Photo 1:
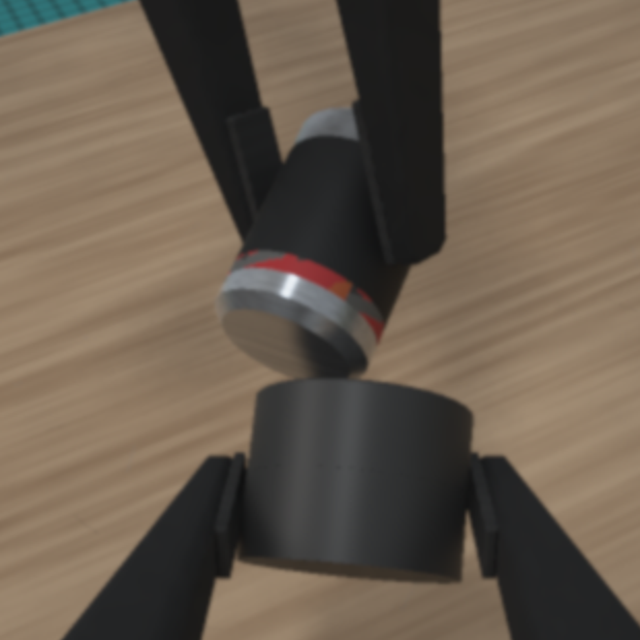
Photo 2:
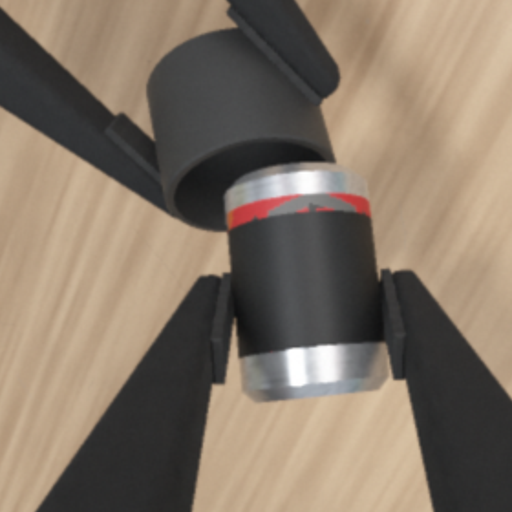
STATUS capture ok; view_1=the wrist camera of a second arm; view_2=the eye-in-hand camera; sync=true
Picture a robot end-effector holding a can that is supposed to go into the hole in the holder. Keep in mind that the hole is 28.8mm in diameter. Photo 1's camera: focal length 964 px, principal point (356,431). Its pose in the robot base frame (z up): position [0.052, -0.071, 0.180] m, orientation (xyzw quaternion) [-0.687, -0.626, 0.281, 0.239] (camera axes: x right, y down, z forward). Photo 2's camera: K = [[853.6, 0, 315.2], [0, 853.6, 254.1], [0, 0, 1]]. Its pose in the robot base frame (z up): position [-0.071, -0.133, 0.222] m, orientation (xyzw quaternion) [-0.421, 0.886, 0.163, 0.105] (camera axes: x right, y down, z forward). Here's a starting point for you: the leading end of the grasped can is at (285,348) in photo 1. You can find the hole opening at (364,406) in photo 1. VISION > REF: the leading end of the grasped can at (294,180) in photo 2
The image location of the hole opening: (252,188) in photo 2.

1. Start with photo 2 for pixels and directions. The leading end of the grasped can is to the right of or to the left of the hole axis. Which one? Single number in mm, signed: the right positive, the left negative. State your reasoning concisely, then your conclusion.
Leading end at (294,180), hole at (252,188)
Gap along the axis ≈ 6.5 mm
Pushed straight in, it lands at (286,148)
Its miss has a component of 42.1 px to the right
Scale that way ≈ 5.67 px/mm
Offset = 42.1 / 5.67 = 7.4 mm
Answer: 7.4
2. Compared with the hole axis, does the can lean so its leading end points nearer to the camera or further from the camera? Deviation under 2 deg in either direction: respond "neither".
nearer
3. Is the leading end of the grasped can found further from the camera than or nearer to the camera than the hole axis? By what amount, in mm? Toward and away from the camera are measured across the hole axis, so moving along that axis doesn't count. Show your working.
Photo 2: leading end at (294,180), hole at (252,188)
Photo 1: leading end at (285,348), hole at (364,406)
Let g be the gap along the axis, d the offset away from photo 2's camera, and s the offset to the right in photo 2
s ≈ 7.4 mm
In photo 2 it looks 0.1 mm out along the axis: 0.86 g + 0.52 d - 0.01 s = 0.1
In photo 1 it looks 7.2 mm out along the axis: 0.97 g - 0.18 d - 0.14 s = 7.2
Solving: g = 6.5 mm, d = -10.5 mm
Answer: 10.5 mm nearer
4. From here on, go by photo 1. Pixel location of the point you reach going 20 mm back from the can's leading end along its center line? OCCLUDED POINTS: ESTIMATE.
(337,237)
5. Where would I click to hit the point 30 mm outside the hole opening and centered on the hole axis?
(383,216)
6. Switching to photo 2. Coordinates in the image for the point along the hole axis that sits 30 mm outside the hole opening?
(287,339)
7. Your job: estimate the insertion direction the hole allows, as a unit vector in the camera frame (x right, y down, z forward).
[-0.23, -0.87, 0.44]
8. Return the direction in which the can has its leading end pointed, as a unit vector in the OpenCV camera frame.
[-0.10, -0.98, 0.17]
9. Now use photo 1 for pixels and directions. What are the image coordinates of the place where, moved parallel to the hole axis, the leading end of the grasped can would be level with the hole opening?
(280,392)
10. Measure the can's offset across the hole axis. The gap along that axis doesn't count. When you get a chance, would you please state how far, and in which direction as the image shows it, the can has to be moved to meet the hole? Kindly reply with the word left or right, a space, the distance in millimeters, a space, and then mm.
right 12.3 mm
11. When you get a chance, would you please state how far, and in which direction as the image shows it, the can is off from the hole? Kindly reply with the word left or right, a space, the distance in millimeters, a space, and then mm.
left 12.3 mm
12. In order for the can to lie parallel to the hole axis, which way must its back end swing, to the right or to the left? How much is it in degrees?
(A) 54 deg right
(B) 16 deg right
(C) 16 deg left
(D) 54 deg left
C
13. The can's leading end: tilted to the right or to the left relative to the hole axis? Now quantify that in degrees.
16 deg left
